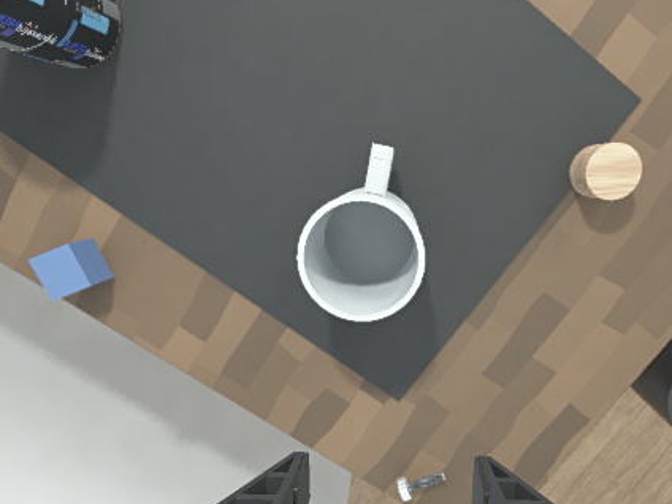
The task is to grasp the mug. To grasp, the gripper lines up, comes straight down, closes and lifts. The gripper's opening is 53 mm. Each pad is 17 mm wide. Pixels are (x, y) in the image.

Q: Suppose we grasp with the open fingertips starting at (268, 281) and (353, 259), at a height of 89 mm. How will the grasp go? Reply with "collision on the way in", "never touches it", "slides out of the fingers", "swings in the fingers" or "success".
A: success
